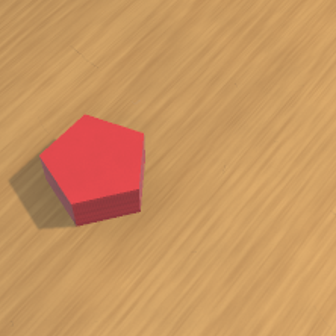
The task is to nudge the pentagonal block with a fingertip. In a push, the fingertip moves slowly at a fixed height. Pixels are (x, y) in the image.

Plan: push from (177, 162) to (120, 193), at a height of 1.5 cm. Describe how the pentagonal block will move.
It slides, and turns clockwise by about 35° (seen from above).

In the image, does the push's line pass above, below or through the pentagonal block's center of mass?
Below it

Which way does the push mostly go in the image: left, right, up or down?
left
